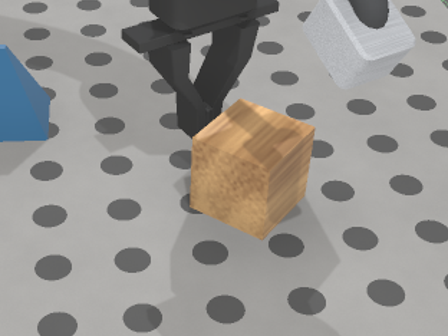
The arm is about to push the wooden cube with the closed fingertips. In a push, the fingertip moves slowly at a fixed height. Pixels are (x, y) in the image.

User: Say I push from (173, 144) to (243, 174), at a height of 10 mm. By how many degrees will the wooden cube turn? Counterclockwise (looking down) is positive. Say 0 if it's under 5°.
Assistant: -22
